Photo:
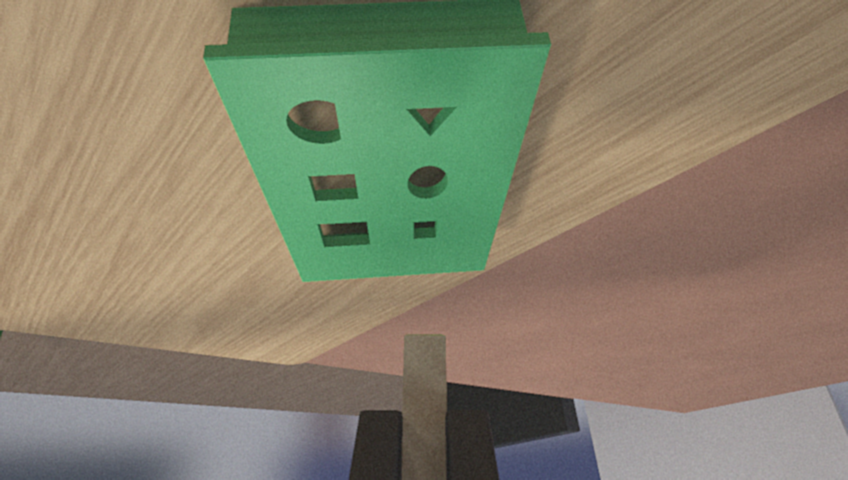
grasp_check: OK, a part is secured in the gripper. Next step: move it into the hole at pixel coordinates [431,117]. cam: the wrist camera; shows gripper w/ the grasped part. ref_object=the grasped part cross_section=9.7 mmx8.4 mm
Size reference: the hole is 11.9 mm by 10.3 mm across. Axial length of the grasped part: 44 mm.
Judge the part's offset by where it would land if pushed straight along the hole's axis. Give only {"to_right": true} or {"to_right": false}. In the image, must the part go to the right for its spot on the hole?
{"to_right": true}

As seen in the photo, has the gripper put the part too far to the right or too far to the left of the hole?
It has put it too far to the left.

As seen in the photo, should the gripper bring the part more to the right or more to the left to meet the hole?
It should bring it more to the right.

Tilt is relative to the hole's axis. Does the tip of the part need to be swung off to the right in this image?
No.

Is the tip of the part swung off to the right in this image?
Yes.

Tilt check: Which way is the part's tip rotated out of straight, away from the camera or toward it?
The tip is rotated 2° toward the camera.

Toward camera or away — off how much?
24.6 mm away from the camera.

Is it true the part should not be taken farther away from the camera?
Yes
